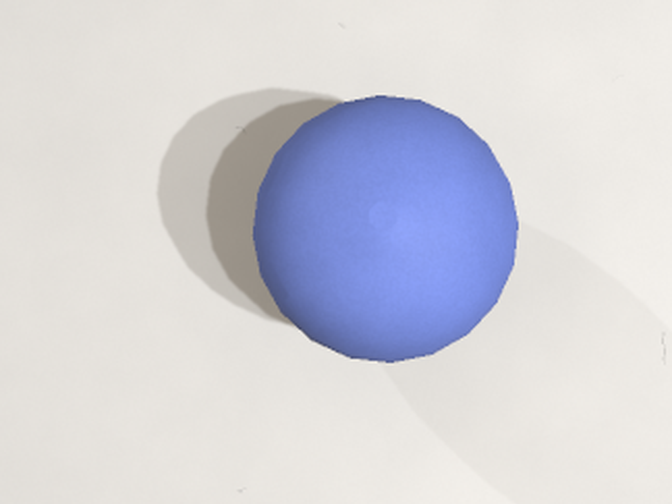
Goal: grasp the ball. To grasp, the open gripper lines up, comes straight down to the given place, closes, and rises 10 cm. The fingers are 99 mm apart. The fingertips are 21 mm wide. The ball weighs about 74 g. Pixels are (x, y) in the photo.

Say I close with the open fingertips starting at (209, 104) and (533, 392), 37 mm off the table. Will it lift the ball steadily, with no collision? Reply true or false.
true
